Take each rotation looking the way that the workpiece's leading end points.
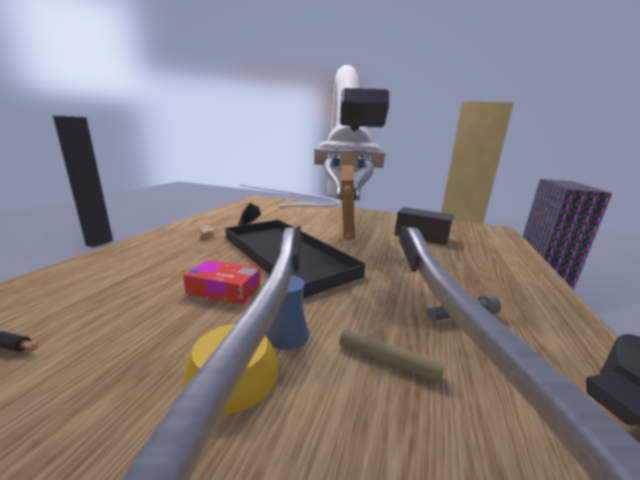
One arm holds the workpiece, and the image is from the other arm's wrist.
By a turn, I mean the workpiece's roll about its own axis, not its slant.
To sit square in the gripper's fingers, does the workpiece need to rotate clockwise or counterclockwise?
Counterclockwise
